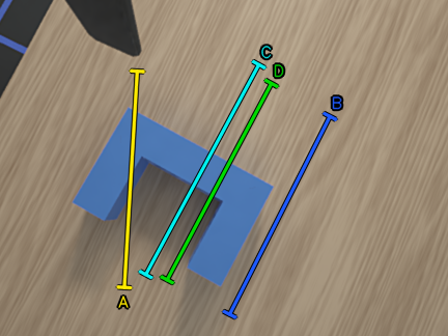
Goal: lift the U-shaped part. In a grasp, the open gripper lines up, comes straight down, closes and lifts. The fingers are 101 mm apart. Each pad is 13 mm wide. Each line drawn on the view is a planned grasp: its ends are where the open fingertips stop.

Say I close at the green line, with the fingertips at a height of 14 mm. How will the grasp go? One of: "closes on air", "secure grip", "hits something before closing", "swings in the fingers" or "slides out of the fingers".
secure grip
